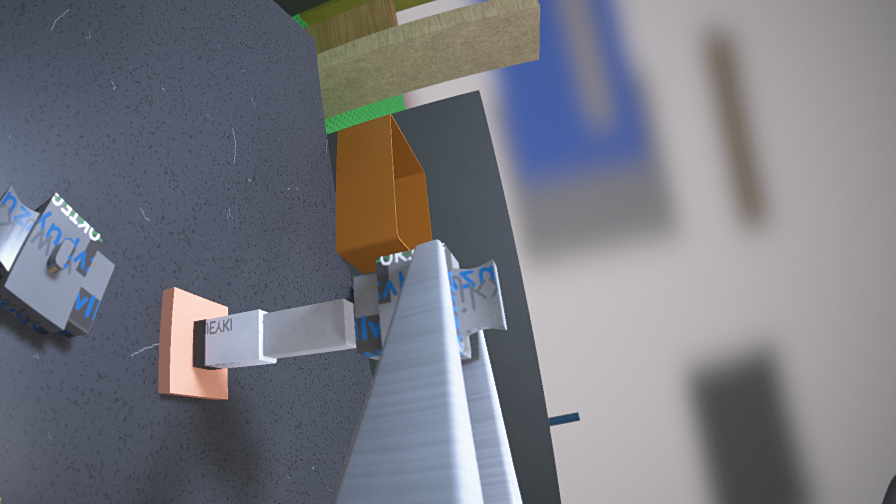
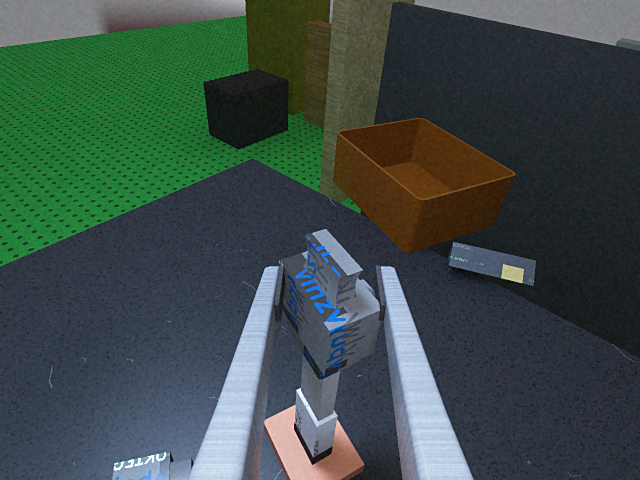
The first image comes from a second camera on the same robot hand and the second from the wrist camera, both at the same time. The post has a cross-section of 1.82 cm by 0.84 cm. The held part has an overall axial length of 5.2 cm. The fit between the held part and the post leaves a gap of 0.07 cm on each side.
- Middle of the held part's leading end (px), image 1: (366,319)
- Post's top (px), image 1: (349,323)
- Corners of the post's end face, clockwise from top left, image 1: (343,298), (353,303), (356,347), (346,344)
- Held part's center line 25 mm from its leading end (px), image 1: (428,308)
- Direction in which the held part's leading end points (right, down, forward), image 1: [-0.96, 0.20, 0.18]
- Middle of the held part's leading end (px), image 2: (322,343)
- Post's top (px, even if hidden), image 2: (321,354)
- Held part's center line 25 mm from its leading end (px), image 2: (326,303)
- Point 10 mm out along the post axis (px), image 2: (323,340)
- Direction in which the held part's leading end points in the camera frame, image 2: [-0.08, 0.77, 0.63]
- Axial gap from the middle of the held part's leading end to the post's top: 7.1 mm
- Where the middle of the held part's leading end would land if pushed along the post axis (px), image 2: (321,353)
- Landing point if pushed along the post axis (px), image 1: (349,322)
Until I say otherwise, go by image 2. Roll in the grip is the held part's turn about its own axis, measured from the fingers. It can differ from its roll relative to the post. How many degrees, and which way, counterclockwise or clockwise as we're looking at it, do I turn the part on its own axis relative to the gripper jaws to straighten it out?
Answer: 31 degrees clockwise
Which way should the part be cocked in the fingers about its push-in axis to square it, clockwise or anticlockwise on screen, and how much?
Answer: clockwise, 31°
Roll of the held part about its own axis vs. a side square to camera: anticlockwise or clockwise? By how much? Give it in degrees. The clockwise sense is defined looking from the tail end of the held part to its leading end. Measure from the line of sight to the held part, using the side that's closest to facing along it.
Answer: Anticlockwise, 35°
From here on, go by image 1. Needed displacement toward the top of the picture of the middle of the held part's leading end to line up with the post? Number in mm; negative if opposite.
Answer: -0.4
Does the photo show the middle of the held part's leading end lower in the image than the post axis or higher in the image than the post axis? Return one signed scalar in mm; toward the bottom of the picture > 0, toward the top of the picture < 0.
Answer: -0.4
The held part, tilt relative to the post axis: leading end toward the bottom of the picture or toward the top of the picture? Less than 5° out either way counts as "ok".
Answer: ok
